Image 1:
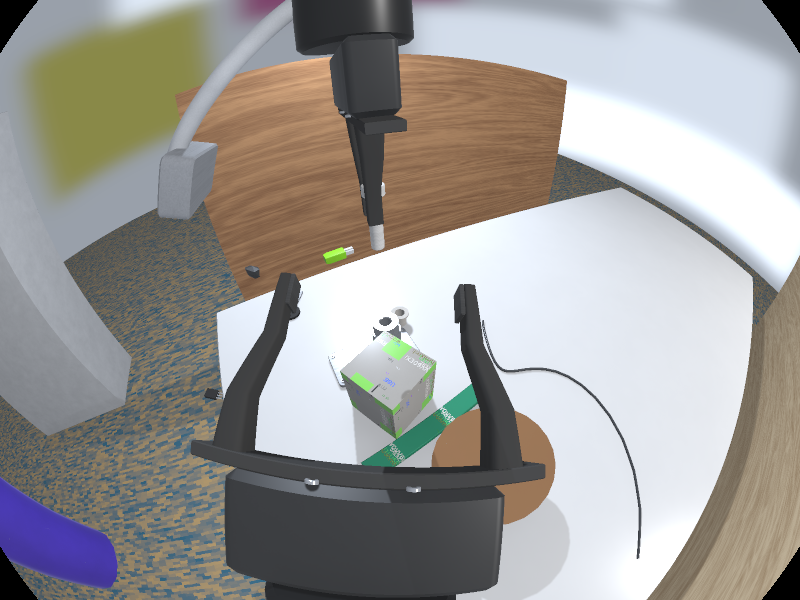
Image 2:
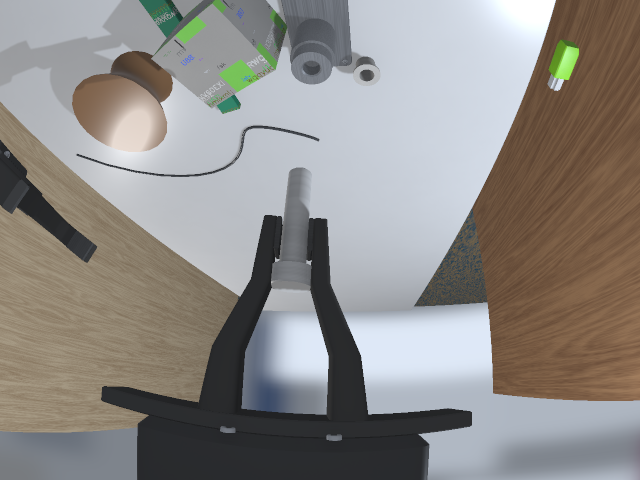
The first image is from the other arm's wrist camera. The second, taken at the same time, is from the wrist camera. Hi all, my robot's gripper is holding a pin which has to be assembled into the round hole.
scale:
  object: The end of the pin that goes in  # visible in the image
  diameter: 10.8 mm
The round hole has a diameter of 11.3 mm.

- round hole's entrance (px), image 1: x=385, y=321
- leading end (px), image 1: x=378, y=247
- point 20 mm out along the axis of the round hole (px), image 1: x=383, y=306
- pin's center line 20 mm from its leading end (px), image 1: x=376, y=225
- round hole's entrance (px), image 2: x=311, y=68
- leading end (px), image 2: x=300, y=173
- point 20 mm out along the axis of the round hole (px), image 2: x=309, y=86
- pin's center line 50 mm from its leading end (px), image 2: x=291, y=277
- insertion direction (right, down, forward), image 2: [0.04, -0.91, 0.41]
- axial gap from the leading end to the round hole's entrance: 86.4 mm
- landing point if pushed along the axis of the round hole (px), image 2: x=311, y=68
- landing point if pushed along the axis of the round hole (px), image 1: x=385, y=321
